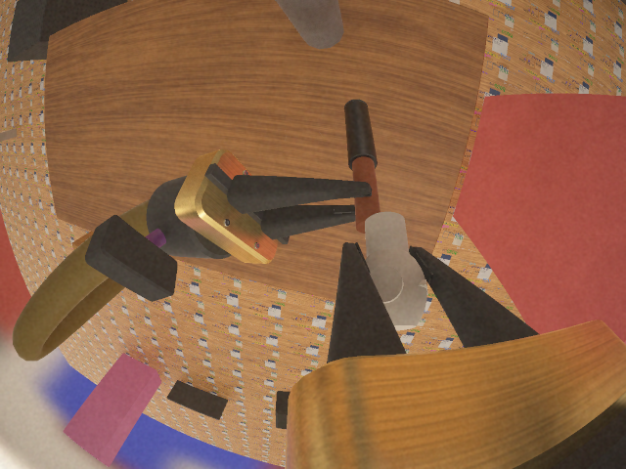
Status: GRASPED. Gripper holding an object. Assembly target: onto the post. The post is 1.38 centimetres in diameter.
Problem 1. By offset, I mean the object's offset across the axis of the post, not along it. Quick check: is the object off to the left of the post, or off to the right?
It's off to the right.
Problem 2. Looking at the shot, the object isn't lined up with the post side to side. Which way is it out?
Right
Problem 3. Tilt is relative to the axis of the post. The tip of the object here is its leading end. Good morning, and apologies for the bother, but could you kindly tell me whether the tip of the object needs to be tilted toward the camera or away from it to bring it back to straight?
Away
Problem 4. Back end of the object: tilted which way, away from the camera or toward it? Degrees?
Away from the camera, 3°
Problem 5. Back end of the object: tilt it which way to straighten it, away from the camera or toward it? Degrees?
Toward the camera, 3°
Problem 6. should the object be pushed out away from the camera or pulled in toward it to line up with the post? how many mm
pushed out away from the camera, 6 mm
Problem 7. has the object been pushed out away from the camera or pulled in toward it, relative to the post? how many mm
pulled in toward the camera, 6 mm
